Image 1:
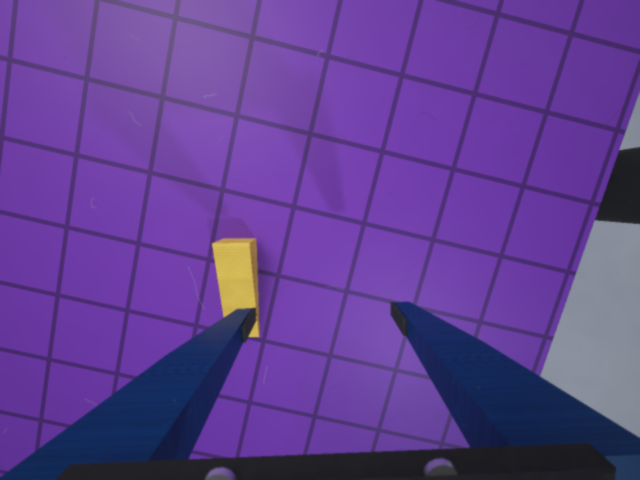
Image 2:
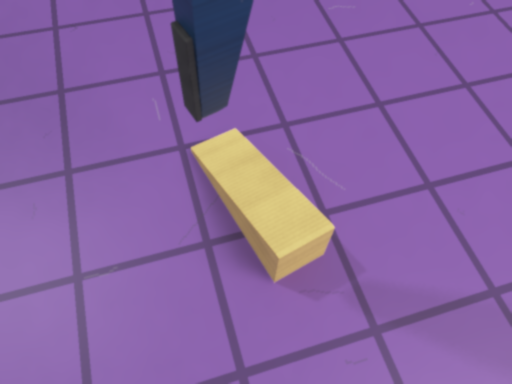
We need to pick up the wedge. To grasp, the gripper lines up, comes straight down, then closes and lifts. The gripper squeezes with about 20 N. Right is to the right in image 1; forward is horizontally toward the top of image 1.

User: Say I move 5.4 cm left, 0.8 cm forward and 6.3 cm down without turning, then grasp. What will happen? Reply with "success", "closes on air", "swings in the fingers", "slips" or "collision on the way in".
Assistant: success

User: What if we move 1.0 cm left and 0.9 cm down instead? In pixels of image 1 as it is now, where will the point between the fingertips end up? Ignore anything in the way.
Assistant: (303, 304)

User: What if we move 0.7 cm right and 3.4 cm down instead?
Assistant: (335, 290)

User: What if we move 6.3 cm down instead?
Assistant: (321, 277)

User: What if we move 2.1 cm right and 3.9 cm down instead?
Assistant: (357, 287)
